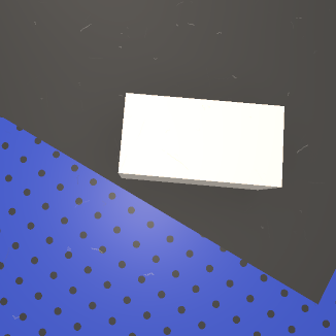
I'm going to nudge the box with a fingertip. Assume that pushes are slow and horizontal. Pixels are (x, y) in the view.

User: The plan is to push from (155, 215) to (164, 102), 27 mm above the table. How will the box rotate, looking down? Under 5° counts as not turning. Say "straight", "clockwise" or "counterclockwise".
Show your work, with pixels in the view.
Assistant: In the view, it goes mostly up.
The center of mass is at (196, 145). Projected to the push's height, it's at (199, 142).
The push's line passes left of the center of mass.
Pushing up, left of the center of mass, turns it clockwise.
Answer: clockwise
